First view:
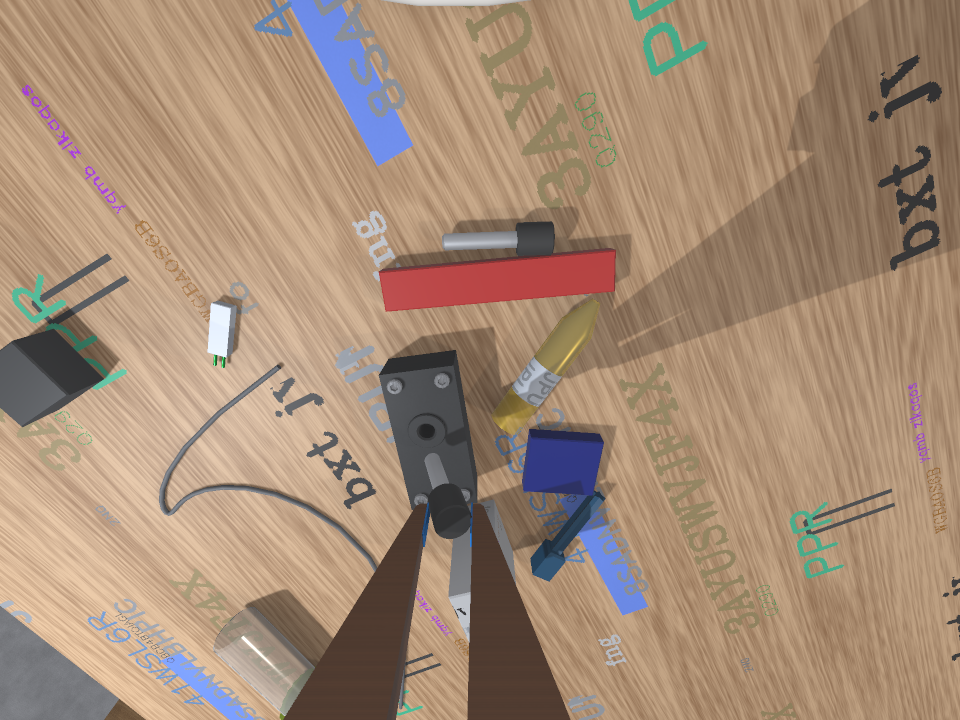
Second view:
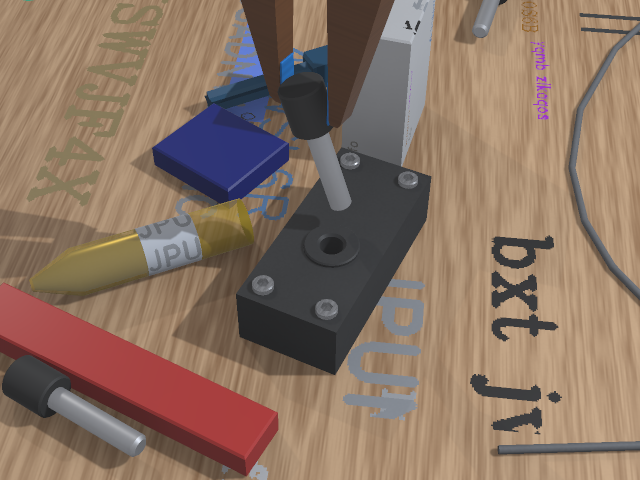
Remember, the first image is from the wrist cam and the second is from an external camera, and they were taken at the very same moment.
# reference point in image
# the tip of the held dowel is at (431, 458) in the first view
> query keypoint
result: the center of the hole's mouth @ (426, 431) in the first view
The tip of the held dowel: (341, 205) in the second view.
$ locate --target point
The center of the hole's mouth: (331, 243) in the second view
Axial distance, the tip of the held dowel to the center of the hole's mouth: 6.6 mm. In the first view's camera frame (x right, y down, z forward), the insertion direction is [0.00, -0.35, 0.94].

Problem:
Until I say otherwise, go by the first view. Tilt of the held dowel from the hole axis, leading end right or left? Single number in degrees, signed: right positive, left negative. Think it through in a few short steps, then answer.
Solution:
Leading end at (431, 458)
30 mm back along its center line: (445, 500)
If it were straight, that would be at (422, 509)
The difference has a component of 21.3 px right
At about 2.91 px/mm, that's 21.3 / 2.91 = 7.3 mm
Its rear end leans asin(7.3 / 30) = 14° that way, so its leading end points left
=> -14

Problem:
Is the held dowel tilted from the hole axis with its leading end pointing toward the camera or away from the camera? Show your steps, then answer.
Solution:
Leading end at (431, 458)
30 mm back along its center line: (445, 500)
If it were straight, that would be at (422, 509)
The difference has a component of 10.3 px toward the camera
At about 2.36 px/mm, that's 10.3 / 2.36 = 4.4 mm
Its rear end leans asin(4.4 / 30) = 8° that way, so its leading end points away from the camera
=> away

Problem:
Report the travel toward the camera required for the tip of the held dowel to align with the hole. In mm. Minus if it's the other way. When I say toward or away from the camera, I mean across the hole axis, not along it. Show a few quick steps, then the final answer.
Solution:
The first view: leading end at (431, 458), hole at (426, 431)
The second view: leading end at (341, 205), hole at (331, 243)
Let g be the gap along the axis, d the offset away from the first view's camera, and s the offset to the right in the first view
s ≈ 4.4 mm
In the first view it looks 10.2 mm out along the axis: 0.52 g + 0.85 d - 0.02 s = 10.2
In the second view it looks 2.6 mm across the axis (right is positive): 0.71 d - 0.7 s = 2.6
Solving: g = 6.7 mm, d = 8.0 mm
=> +8.0

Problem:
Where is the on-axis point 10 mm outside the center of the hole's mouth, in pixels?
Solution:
(423, 445)

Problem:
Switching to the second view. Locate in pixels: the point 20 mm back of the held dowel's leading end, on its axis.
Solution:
(322, 151)

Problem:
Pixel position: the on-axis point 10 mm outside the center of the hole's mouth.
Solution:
(332, 219)

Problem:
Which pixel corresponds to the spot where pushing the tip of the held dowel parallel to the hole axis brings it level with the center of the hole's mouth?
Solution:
(341, 222)

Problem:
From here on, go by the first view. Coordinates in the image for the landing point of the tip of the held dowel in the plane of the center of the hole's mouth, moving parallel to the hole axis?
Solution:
(433, 449)

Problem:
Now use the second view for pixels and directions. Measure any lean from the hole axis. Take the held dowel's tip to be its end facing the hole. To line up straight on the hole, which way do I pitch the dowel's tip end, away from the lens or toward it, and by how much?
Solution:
Away from the lens, 4°
